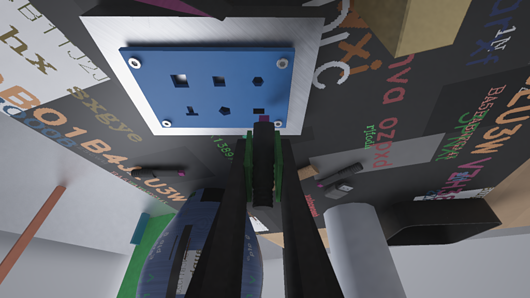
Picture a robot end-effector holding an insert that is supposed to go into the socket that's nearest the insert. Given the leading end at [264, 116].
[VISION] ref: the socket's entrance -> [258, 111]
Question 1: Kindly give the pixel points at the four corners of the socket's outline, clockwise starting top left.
[253, 108], [264, 108], [264, 113], [253, 113]

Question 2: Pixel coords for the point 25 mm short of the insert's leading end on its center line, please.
[263, 155]

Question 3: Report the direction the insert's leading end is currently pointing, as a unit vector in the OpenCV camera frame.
[0.01, -0.85, 0.52]

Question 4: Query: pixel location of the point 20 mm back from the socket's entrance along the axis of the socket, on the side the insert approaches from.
[258, 136]

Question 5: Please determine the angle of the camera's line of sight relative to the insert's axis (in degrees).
50

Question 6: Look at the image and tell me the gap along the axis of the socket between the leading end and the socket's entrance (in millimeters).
6.3

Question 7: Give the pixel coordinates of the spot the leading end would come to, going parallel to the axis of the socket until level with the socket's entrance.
[264, 109]

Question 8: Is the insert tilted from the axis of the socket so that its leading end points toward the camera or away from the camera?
toward

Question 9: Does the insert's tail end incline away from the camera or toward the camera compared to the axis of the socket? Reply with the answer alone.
away

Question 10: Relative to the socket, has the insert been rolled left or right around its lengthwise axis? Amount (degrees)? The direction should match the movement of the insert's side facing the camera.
Unclear from this view: somewhere between 9 deg left and 22 deg right. A closer look or another angle would help.

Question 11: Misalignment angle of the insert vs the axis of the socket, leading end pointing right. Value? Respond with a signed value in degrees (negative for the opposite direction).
1

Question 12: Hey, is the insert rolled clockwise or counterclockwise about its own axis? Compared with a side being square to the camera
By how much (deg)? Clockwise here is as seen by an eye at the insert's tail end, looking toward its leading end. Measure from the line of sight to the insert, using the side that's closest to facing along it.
Unclear from this view: somewhere between 23 deg clockwise and 8 deg counterclockwise. I'd look again from closer, or from another side.

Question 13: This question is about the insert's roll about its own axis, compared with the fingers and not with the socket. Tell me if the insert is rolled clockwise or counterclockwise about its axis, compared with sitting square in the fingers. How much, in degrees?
Hard to tell from this view: somewhere between 11 deg clockwise and 21 deg counterclockwise. I'd look again from closer, or from another side.

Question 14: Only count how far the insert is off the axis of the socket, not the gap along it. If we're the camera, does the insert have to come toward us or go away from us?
away from us
